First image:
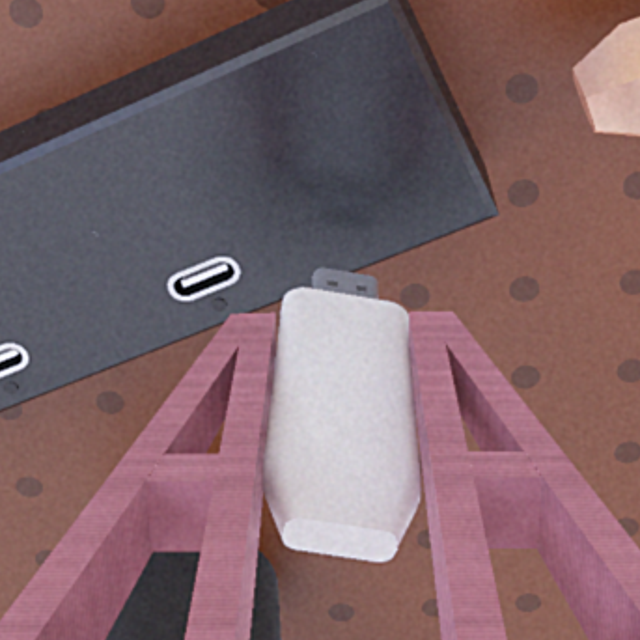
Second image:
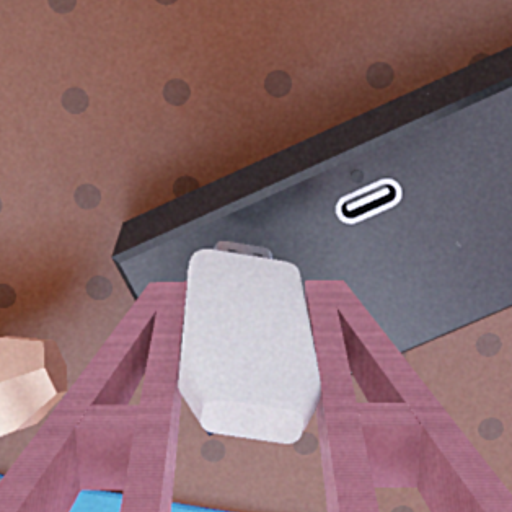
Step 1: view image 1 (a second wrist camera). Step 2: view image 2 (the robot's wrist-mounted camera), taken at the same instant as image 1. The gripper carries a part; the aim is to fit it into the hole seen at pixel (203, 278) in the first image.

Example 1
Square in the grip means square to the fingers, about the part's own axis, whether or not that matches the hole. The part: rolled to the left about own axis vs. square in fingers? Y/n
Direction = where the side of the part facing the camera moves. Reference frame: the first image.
No

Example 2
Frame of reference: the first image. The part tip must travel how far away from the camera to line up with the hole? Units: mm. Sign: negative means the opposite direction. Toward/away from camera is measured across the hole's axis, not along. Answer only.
7.3

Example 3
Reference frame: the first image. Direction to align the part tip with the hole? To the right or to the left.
Left

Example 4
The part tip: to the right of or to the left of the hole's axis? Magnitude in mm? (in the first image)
18.4 mm right

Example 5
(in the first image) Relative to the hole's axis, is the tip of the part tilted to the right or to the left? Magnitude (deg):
1° right

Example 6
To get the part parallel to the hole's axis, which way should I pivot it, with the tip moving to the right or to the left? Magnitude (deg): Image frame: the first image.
1° left

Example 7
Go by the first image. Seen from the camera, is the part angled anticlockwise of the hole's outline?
No

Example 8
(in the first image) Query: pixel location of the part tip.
(345, 279)

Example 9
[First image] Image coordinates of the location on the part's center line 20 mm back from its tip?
(343, 386)

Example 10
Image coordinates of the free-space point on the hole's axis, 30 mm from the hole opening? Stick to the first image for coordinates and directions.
(166, 440)

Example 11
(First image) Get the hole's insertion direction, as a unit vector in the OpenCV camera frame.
[0.01, -0.38, 0.92]

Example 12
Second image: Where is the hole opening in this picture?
(368, 201)

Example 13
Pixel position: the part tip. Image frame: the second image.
(242, 251)

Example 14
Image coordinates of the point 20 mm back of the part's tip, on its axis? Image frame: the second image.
(246, 320)

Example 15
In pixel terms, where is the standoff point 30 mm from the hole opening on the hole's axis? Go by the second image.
(407, 293)

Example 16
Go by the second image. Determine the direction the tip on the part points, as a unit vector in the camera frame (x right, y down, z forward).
[-0.02, -0.21, 0.98]

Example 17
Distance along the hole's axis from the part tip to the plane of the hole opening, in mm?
7.1 mm

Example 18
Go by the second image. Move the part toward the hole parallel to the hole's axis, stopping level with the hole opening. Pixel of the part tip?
(242, 232)

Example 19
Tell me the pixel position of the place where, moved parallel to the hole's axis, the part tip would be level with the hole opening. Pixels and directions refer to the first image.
(345, 248)
